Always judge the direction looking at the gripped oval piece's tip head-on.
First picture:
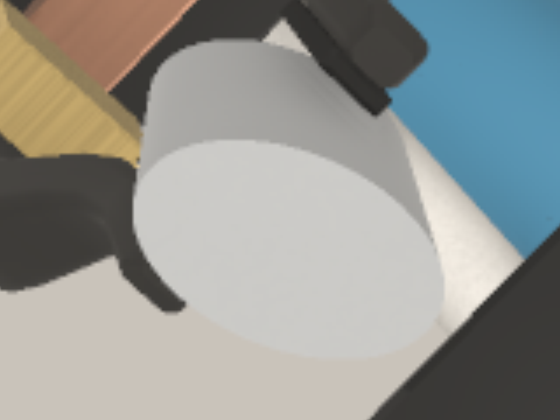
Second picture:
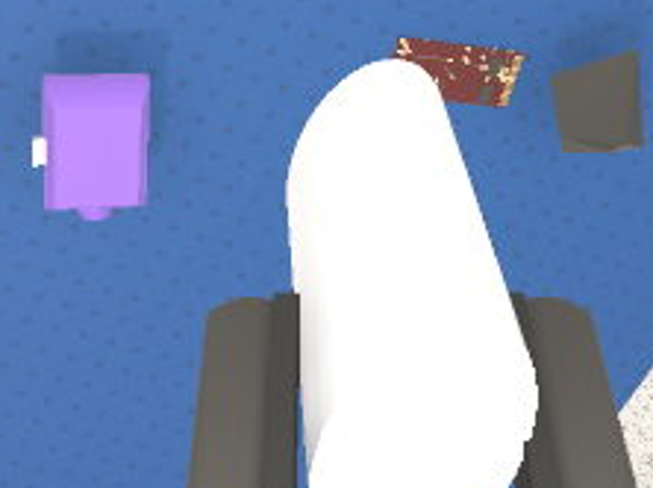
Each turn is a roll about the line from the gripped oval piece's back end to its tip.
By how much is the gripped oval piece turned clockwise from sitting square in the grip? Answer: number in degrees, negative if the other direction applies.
-20
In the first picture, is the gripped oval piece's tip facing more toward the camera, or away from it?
Toward
